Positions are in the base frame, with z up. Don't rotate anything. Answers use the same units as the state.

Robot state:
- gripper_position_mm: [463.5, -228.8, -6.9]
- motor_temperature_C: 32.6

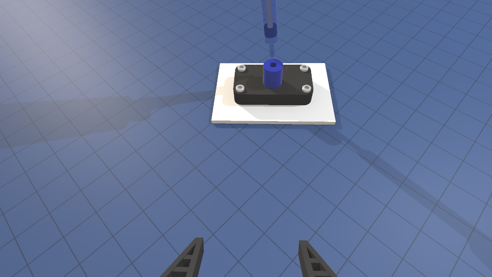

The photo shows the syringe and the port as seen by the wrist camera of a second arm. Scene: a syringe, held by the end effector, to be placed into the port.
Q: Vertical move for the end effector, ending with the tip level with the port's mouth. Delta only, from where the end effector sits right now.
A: [0.0, 0.0, -1.8]
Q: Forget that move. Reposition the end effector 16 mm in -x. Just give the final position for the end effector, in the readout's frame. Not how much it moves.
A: [447.5, -228.8, -6.9]
